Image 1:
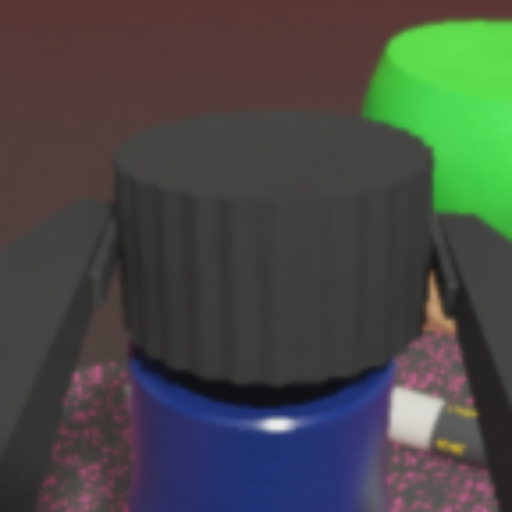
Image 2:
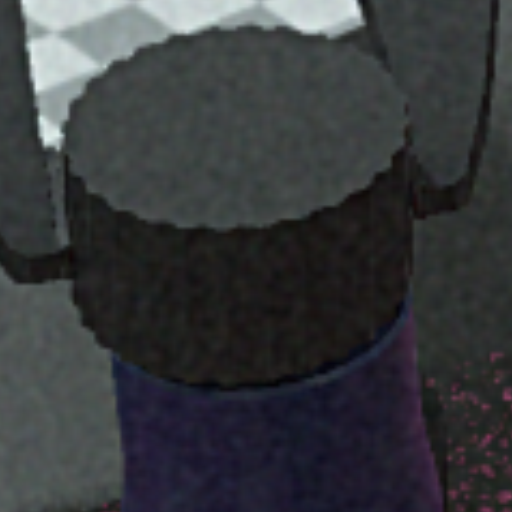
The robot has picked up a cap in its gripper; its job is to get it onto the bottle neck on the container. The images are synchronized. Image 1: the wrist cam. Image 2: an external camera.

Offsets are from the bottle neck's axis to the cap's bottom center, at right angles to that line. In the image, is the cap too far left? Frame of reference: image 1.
No
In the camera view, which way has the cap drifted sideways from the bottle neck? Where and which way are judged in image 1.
To the right
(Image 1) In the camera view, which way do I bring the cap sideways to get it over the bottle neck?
To the left
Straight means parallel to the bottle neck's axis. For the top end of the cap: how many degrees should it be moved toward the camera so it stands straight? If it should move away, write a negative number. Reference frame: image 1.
+6.3°
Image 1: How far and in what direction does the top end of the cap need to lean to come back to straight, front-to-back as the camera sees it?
6.3° toward the camera
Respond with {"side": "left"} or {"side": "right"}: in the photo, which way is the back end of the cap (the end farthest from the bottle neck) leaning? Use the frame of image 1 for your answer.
{"side": "left"}
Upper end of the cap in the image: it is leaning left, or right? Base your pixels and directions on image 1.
left
